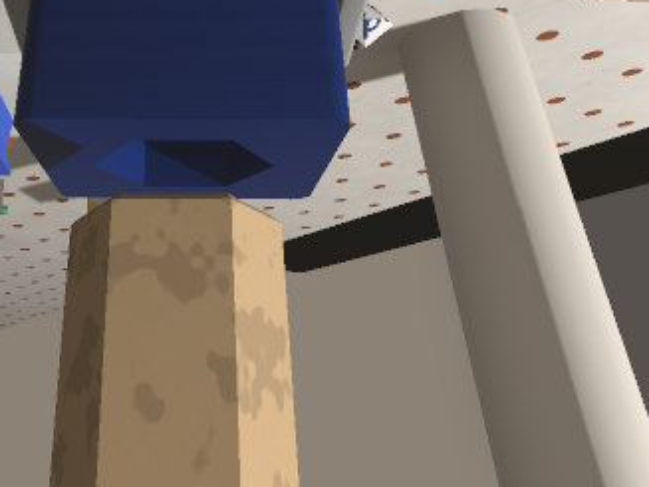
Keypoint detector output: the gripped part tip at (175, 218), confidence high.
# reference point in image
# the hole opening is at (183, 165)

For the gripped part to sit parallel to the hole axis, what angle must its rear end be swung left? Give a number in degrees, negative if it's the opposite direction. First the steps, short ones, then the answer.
Leading end at (175, 218)
10 mm back along its center line: (174, 341)
If it were straight, that would be at (173, 341)
The difference has a component of 1.1 px right
At about 12.3 px/mm, that's 1.1 / 12.3 = 0.1 mm
Its rear end leans asin(0.1 / 10) = 1° that way, so its leading end points left
Answer: 1
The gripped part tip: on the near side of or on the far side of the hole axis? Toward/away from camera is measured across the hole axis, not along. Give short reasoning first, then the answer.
Leading end at (175, 218), hole at (183, 165)
Gap along the axis ≈ 8.0 mm
Pushed straight in, it lands at (177, 132)
Its miss has a component of 33.4 px to the near side
Scale that way ≈ 3.13 px/mm
Offset = 33.4 / 3.13 = 10.7 mm
Answer: near side
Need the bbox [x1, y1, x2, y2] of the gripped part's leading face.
[82, 193, 268, 238]
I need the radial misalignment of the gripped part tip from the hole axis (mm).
10.7 mm
